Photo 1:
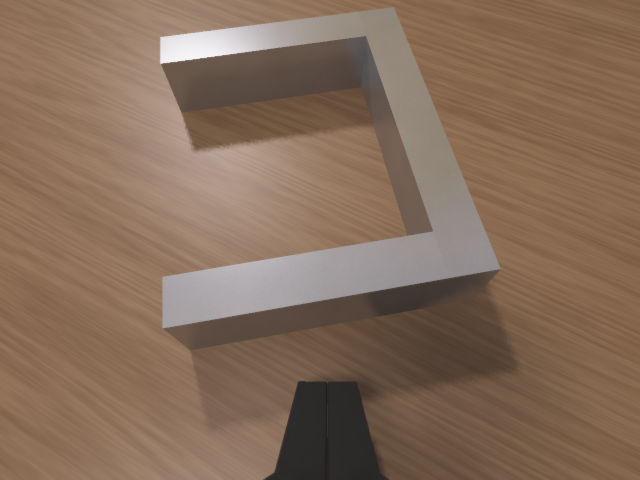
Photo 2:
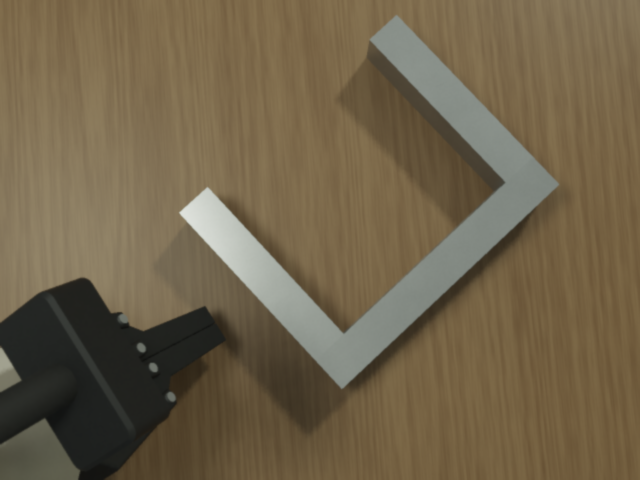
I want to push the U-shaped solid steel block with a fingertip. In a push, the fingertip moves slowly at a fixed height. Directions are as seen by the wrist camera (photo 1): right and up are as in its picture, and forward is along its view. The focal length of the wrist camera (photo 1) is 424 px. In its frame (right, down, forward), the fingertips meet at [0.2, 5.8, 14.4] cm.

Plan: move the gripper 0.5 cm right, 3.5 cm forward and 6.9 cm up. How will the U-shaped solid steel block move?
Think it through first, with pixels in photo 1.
The push goes from [327, 411] to [338, 215].
In photo 1, it goes mostly up.
The center of mass is at [338, 152]. Projected to the push's height, it's at [338, 157].
The push's line passes through the center of mass.
Pushing up, through the center of mass, slides it with almost no turn.
Answer: It slides along with almost no turn.
